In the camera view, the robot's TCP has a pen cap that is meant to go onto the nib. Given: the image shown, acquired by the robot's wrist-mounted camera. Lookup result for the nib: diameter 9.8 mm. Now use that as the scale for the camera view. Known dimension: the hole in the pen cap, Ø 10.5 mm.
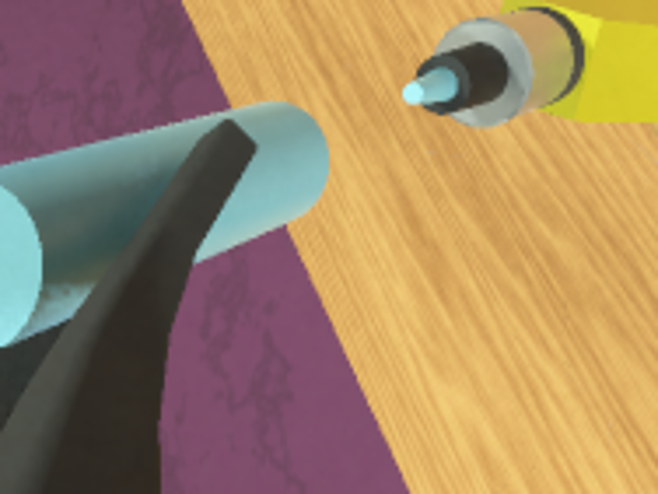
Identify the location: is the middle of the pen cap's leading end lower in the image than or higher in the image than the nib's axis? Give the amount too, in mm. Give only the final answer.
2.8 mm lower
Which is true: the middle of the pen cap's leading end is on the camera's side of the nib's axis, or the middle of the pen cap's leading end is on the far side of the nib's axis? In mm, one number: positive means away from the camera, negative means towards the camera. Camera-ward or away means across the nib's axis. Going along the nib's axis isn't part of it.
1.7
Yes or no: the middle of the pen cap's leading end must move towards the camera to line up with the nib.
yes
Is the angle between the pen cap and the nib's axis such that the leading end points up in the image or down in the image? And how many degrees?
0°
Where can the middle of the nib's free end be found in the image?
(412, 93)
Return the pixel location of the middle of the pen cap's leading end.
(274, 161)
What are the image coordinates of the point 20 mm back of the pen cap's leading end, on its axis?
(172, 196)
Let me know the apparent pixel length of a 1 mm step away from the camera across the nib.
6.8
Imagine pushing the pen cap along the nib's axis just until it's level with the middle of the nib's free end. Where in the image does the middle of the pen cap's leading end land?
(407, 116)
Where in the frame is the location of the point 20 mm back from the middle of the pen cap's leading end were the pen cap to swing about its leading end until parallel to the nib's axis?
(172, 196)
